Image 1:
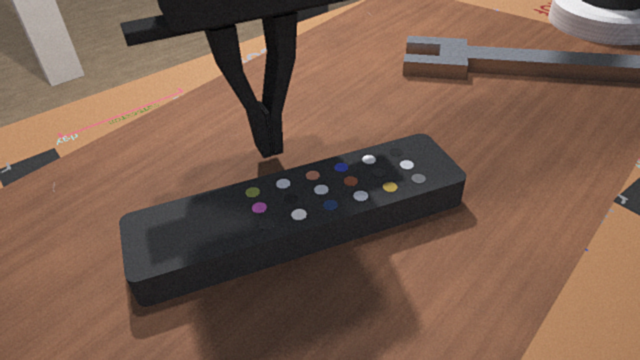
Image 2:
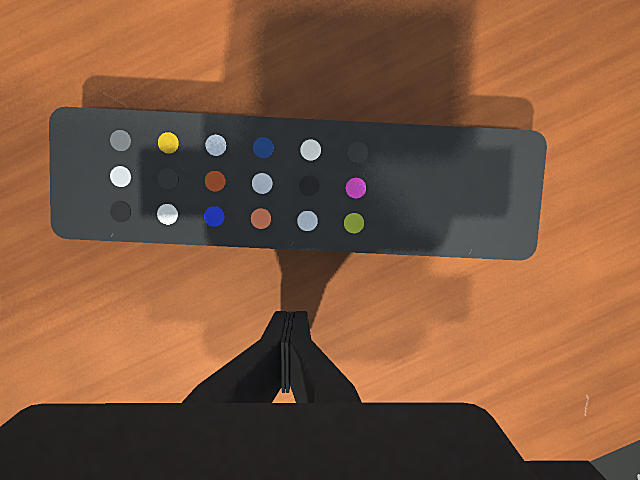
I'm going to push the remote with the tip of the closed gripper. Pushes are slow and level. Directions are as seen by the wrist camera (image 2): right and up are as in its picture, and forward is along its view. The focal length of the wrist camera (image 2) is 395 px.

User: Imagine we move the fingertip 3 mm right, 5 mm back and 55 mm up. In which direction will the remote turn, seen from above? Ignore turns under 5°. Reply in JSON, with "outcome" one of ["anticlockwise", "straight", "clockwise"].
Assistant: {"outcome": "straight"}
